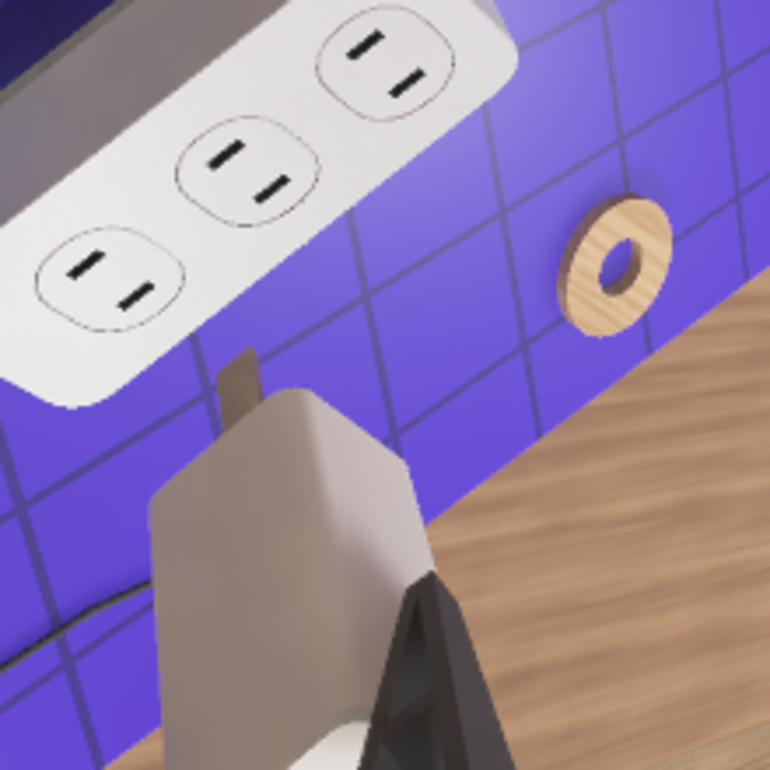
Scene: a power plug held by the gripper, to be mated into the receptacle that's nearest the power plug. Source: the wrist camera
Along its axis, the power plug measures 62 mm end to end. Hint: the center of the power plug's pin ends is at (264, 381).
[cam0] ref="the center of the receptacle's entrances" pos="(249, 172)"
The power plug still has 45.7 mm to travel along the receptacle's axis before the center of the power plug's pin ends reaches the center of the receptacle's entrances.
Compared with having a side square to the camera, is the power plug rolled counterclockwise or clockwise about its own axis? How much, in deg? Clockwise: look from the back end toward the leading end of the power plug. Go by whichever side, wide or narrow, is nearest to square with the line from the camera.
counterclockwise, 33°
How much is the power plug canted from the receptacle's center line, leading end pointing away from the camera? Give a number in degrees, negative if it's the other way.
+6
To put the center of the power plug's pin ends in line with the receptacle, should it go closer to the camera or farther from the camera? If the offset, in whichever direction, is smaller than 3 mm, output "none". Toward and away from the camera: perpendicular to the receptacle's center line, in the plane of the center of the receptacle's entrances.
farther
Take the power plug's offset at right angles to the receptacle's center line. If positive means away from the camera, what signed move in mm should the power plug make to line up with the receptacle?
+3.8 mm
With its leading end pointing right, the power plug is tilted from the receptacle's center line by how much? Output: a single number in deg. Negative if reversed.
0
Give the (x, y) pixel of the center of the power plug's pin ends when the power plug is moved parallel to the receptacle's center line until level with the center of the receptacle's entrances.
(224, 162)
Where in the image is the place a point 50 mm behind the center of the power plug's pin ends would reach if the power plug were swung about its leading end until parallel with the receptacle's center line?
(330, 747)
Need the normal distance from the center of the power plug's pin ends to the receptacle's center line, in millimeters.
5.3 mm
